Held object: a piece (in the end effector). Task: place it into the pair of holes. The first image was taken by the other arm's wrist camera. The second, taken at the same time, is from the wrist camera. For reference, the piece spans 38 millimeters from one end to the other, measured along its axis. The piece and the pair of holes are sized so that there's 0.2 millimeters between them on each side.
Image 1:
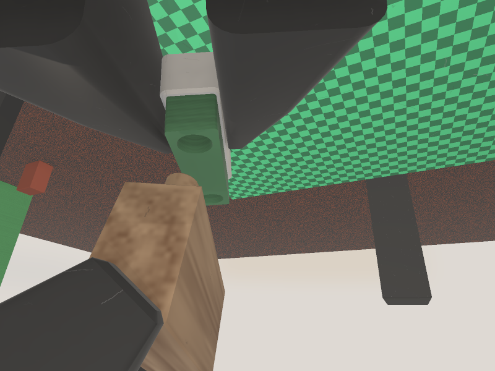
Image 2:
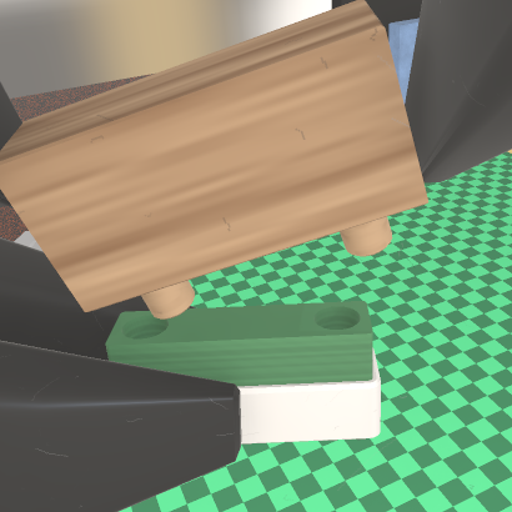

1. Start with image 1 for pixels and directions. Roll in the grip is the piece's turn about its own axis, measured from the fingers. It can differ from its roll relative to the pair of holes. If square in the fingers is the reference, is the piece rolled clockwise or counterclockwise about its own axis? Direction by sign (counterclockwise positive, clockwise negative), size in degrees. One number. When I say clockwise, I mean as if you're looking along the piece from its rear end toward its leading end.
1
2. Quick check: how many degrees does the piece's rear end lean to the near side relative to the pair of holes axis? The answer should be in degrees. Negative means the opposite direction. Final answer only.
15
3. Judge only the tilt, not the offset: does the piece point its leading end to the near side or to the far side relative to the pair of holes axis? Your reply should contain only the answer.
far side
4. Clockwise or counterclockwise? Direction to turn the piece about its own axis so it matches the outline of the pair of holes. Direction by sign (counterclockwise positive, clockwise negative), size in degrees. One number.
-2
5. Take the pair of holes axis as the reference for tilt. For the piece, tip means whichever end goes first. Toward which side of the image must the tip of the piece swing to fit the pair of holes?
Left
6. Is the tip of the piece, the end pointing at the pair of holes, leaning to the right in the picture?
Yes
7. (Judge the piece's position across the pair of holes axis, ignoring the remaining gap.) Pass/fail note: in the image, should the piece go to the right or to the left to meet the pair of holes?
To the right
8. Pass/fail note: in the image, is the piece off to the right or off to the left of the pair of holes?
Off to the left
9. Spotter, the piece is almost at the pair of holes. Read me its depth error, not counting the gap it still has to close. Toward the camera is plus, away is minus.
-7 mm
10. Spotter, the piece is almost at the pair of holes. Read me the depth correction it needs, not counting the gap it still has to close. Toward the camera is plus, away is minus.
+7 mm
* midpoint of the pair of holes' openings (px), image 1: (204, 176)
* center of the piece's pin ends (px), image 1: (194, 221)
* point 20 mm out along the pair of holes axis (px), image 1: (205, 240)
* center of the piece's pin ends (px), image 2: (270, 274)
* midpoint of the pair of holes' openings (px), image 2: (241, 322)
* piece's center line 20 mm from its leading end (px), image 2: (228, 182)
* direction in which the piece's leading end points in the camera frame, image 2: [0.32, 0.78, 0.54]
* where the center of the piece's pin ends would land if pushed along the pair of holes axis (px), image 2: (274, 331)
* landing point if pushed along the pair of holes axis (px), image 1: (194, 186)
